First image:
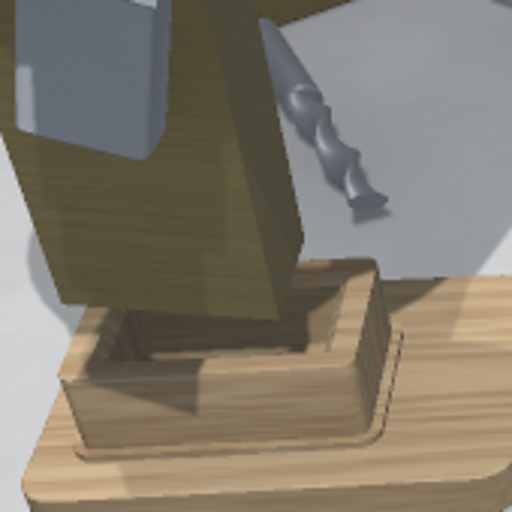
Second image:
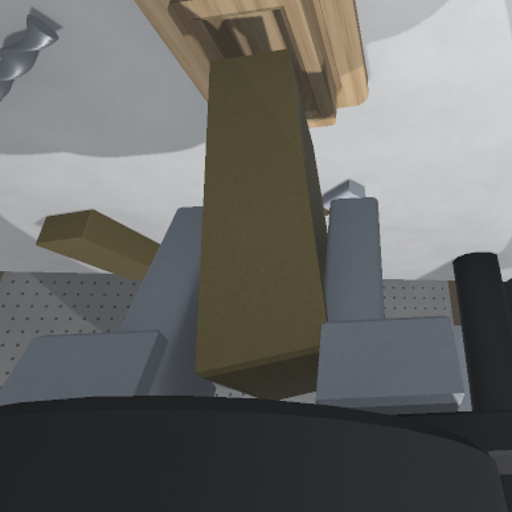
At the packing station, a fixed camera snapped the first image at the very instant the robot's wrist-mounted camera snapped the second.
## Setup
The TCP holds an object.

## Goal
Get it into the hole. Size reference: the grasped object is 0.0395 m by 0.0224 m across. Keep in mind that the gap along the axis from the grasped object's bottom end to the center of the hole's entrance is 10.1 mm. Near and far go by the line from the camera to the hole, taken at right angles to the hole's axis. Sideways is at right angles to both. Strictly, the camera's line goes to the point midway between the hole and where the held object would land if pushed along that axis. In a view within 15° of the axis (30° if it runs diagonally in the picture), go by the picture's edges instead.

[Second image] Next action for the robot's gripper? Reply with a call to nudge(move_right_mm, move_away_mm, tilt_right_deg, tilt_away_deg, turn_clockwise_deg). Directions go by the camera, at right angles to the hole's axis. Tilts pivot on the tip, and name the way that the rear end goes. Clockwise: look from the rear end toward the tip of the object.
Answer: nudge(-2.0, -3.9, -7, 9, -5)

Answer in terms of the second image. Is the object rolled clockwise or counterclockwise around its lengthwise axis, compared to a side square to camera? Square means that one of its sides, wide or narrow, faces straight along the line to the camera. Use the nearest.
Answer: Counterclockwise
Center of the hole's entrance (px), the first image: [223, 316]
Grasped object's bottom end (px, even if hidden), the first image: [187, 274]
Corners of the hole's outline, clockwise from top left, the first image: [130, 286], [338, 277], [320, 346], [101, 357]
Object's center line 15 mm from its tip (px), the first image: [170, 215]
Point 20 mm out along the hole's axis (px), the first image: [197, 228]
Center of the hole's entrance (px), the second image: [266, 76]
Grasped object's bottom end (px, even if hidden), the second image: [268, 108]
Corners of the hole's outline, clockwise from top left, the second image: [200, 24], [279, 13], [316, 114], [257, 121]
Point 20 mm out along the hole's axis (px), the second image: [260, 122]
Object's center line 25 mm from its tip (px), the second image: [273, 163]
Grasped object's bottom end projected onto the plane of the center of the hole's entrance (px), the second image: [271, 86]
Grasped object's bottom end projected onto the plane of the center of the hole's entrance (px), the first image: [200, 317]

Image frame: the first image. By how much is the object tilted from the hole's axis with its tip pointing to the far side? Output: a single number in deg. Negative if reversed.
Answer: 11

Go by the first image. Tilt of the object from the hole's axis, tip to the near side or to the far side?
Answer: Far side
